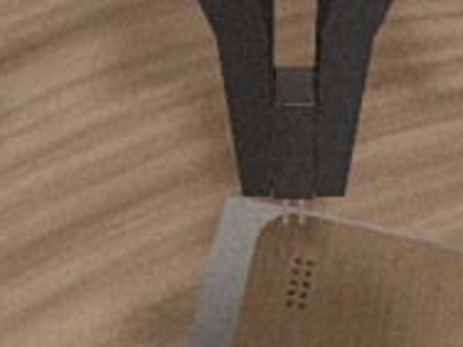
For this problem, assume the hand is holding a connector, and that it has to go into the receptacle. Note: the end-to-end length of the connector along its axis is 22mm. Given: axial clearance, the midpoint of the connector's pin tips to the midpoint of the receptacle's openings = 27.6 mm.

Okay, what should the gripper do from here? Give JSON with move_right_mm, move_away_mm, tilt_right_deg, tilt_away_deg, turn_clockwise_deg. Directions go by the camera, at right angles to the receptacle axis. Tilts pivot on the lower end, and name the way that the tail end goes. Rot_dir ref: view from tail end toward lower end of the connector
{"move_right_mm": 4.1, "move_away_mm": 0.0, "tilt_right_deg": 8, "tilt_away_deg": -18, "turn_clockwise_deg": 9}
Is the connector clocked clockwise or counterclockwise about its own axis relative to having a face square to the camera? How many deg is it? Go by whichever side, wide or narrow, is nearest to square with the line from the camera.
0 deg
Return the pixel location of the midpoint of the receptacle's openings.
(300, 283)
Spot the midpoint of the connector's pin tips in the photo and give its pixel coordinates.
(293, 203)
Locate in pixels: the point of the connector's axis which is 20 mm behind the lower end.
(294, 97)
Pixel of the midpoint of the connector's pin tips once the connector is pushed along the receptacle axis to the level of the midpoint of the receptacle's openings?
(280, 279)
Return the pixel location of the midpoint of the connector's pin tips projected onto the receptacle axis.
(317, 208)
